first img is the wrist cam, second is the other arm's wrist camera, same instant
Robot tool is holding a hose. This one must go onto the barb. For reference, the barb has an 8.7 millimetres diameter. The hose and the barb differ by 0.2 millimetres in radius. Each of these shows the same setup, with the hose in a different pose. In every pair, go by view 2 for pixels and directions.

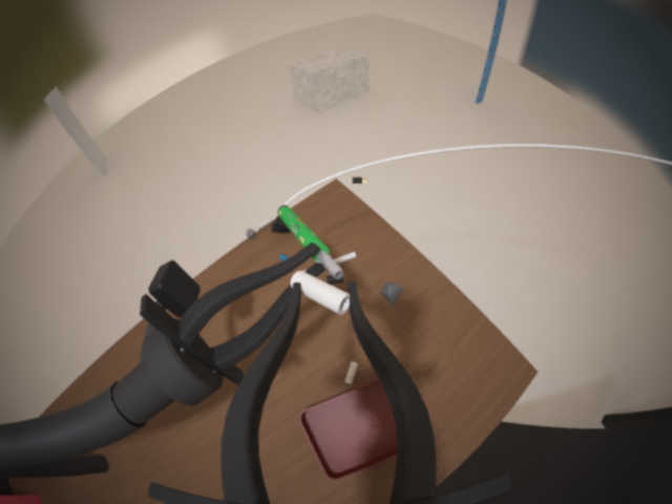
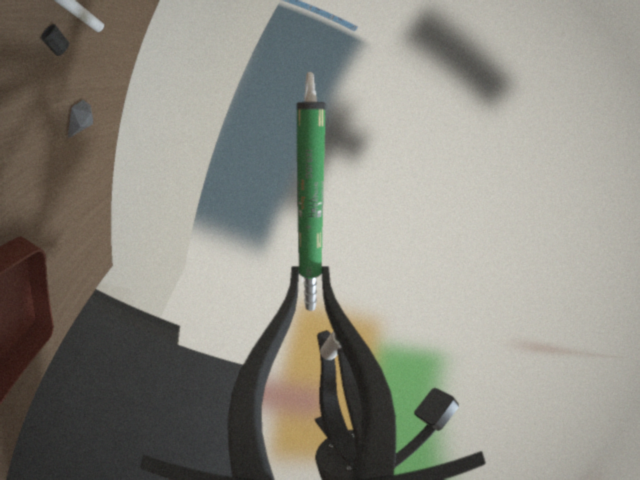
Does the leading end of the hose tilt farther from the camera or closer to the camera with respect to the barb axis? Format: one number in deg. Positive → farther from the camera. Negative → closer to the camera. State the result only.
-23

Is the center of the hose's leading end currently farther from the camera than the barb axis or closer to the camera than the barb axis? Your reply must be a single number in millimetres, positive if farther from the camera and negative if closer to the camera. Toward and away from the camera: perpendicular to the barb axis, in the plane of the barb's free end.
-22.9
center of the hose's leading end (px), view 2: [341, 336]
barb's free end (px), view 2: [310, 307]
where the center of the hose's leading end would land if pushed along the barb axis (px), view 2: [341, 333]
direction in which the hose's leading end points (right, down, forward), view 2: [0.19, -0.64, -0.74]
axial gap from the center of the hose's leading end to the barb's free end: 2.6 mm

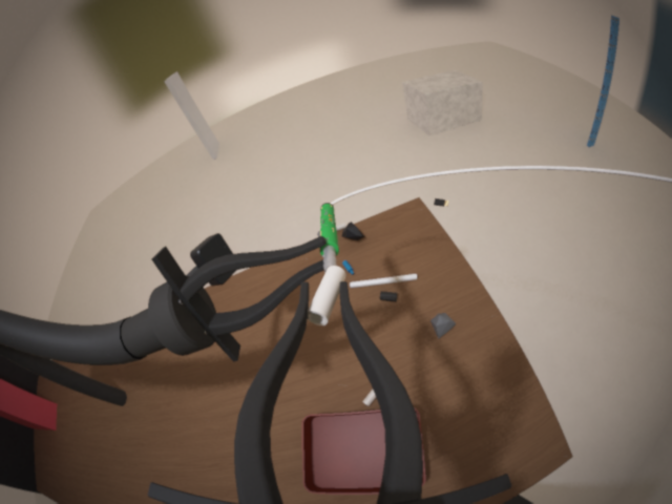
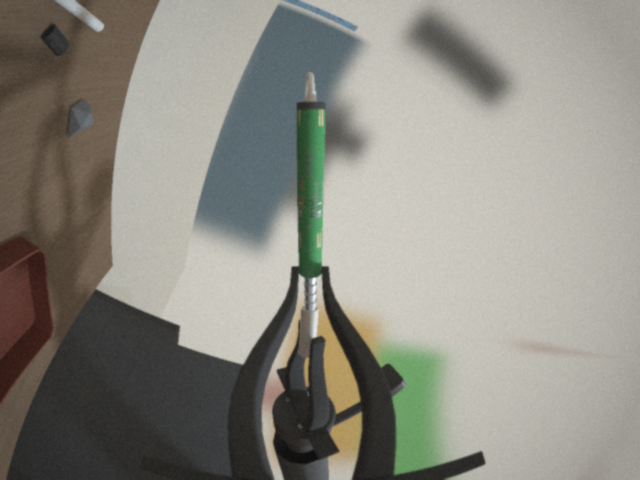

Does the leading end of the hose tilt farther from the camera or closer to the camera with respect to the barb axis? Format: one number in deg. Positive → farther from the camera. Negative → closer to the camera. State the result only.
23

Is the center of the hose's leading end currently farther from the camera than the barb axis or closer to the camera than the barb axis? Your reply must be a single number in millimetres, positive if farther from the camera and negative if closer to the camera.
3.8
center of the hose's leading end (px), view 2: [309, 308]
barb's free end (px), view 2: [310, 307]
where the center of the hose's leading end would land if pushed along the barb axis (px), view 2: [309, 304]
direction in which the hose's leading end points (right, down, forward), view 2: [0.07, -1.00, -0.06]
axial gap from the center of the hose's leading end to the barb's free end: 3.9 mm

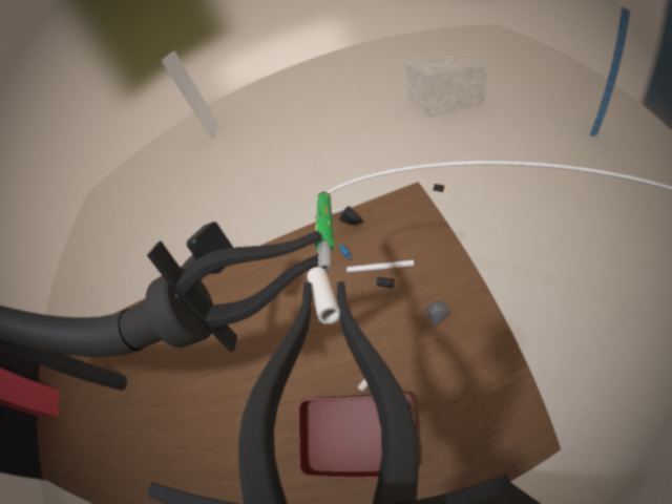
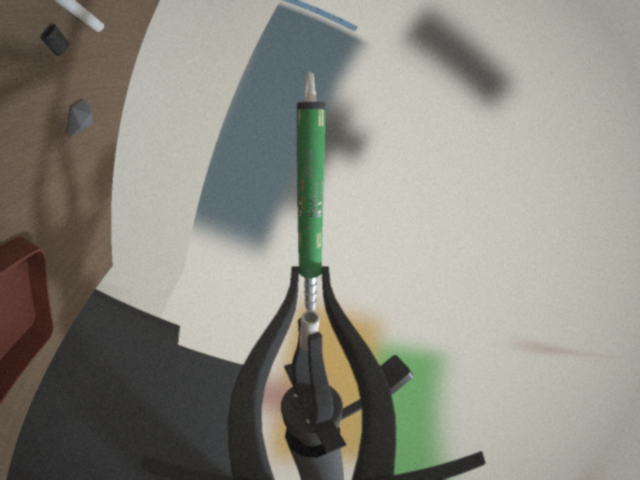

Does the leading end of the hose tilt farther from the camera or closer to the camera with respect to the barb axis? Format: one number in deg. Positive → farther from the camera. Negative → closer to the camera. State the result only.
-11

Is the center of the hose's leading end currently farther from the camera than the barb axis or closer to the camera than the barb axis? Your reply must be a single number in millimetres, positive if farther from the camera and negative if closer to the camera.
-5.4
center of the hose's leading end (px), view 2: [310, 317]
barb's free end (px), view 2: [310, 307]
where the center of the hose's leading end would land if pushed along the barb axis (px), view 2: [310, 312]
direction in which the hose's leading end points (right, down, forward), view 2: [0.09, -0.80, -0.60]
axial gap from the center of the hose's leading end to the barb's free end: 3.9 mm

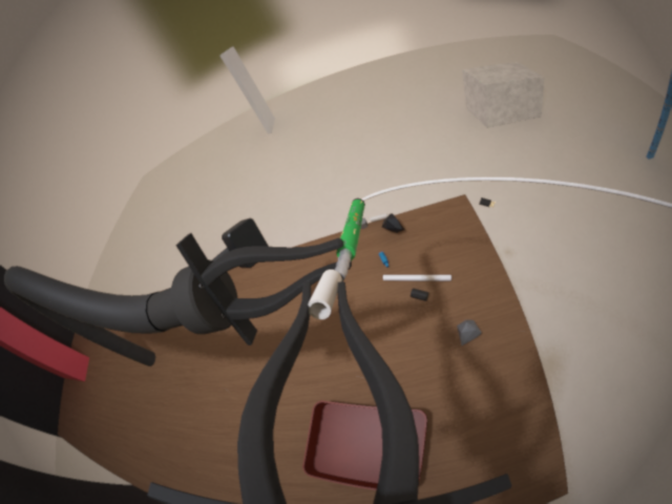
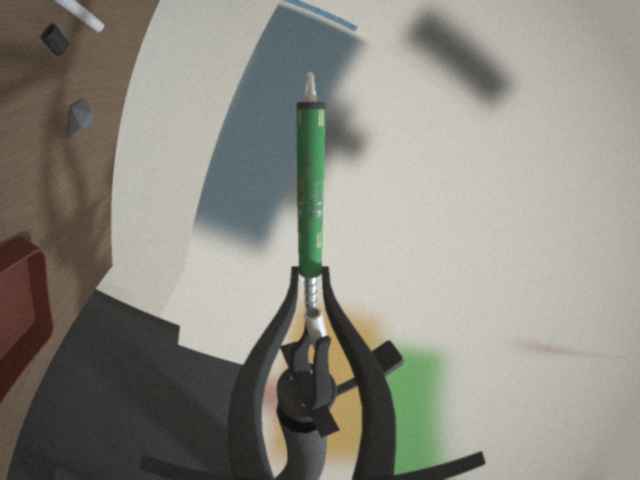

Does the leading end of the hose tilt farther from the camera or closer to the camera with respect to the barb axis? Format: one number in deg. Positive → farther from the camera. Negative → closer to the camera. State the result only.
-3

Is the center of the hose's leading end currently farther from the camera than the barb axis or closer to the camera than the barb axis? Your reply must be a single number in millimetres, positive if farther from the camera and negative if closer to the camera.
-4.4
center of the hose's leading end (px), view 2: [312, 313]
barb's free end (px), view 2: [310, 307]
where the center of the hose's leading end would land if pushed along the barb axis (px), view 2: [312, 311]
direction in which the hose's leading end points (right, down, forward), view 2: [-0.15, -0.86, -0.49]
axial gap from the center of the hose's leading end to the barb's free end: 1.2 mm
